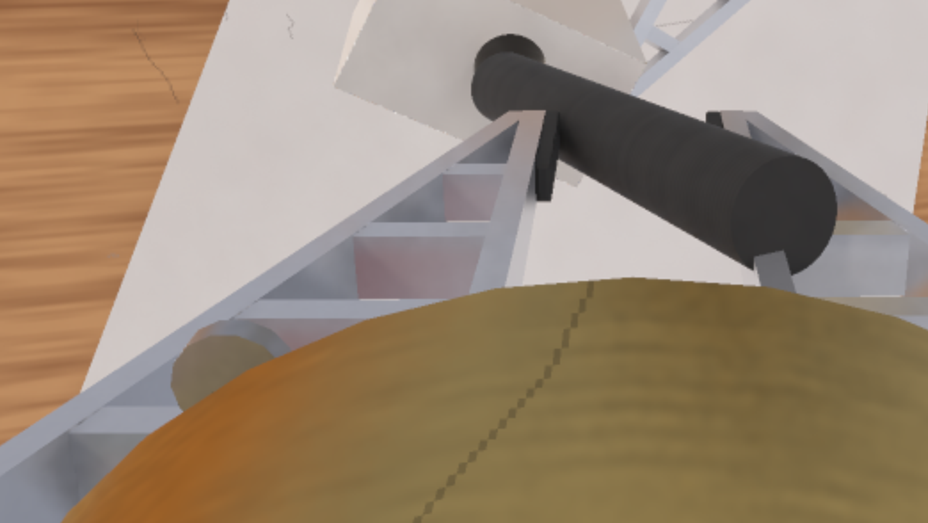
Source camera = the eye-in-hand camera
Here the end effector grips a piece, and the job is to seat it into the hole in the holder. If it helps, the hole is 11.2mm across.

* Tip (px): (505, 87)
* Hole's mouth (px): (510, 67)
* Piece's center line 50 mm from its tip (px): (642, 150)
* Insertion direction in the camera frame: [-0.16, -0.36, 0.92]
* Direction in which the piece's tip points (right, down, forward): [-0.43, -0.11, 0.90]
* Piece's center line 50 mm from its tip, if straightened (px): (521, 264)
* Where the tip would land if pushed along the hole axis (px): (504, 75)
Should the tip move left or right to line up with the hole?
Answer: Right
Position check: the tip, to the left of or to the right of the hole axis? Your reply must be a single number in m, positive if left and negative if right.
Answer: 0.0010
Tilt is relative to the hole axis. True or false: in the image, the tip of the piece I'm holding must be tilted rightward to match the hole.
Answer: True
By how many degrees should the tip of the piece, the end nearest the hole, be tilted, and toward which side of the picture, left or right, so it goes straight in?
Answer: 17° to the right
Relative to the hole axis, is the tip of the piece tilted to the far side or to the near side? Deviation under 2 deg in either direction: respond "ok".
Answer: Far side
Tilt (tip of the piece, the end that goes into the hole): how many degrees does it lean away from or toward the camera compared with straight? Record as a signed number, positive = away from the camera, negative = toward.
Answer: 13°
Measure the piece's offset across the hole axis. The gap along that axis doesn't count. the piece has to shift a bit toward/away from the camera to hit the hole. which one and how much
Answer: toward, 1.3 mm
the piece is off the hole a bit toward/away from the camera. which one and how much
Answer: away, 1.3 mm
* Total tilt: 21 deg
